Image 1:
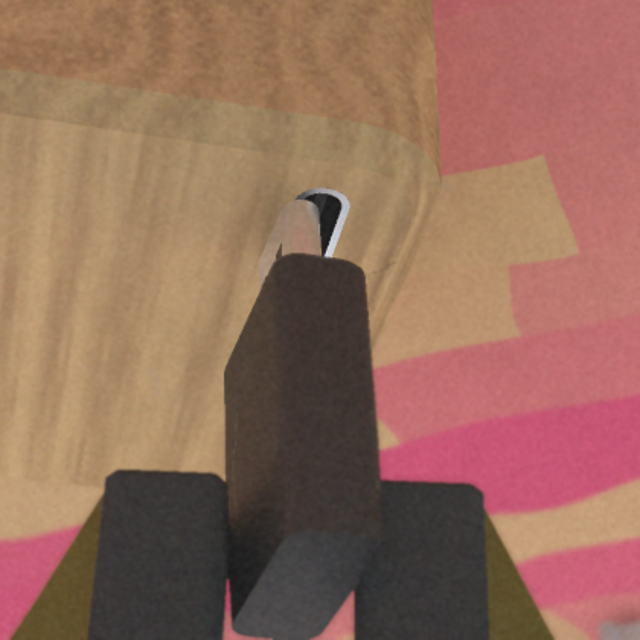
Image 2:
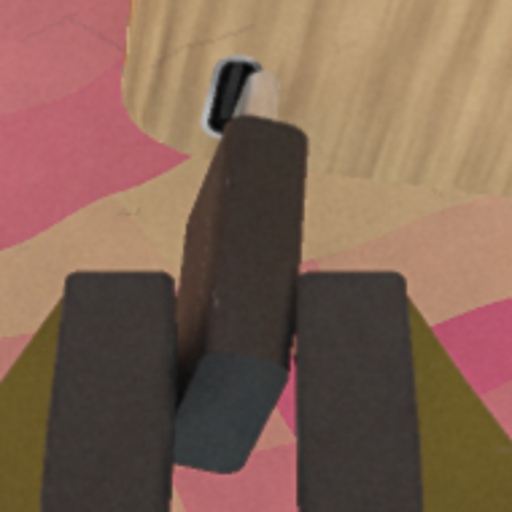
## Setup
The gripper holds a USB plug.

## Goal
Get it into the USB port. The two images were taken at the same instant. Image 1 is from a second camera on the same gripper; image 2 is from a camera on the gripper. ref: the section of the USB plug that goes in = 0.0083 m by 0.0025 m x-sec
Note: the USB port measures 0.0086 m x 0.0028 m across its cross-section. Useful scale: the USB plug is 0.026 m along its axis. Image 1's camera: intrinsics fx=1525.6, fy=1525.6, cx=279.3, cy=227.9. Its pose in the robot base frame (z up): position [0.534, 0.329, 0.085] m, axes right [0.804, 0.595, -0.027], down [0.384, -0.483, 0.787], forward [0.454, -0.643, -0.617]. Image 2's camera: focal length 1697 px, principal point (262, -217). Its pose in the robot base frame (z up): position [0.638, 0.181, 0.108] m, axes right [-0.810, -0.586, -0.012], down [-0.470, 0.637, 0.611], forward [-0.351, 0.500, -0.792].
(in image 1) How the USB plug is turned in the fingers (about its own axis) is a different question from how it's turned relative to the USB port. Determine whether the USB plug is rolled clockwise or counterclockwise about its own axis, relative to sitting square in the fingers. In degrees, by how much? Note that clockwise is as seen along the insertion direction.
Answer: clockwise, 15 deg
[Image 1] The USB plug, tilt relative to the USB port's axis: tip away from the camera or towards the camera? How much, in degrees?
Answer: away, 1 deg
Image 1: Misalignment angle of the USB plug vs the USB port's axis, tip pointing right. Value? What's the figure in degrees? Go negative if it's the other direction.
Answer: -3
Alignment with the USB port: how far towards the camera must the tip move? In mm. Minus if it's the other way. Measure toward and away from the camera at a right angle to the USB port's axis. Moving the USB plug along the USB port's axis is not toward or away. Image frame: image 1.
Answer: -0.2
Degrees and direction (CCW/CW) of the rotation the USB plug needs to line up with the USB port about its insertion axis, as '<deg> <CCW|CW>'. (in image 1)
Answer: 5 CCW
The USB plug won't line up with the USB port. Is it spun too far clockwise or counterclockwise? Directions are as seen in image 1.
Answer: It's spun 5° too far clockwise.
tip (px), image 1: (287, 235)
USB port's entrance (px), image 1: (312, 231)
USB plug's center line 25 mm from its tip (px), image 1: (302, 572)
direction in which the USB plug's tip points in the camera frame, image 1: [-0.03, -0.78, 0.63]
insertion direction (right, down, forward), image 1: [0.03, -0.79, 0.62]
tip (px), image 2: (253, 104)
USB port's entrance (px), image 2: (231, 97)
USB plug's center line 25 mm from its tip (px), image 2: (224, 400)
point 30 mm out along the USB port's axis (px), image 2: (219, 460)
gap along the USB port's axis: 0.5 mm
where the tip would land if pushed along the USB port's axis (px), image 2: (253, 99)
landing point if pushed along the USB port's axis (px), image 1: (287, 229)
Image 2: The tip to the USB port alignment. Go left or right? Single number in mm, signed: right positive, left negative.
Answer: -1.7
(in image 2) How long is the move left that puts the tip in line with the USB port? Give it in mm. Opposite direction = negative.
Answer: 1.7
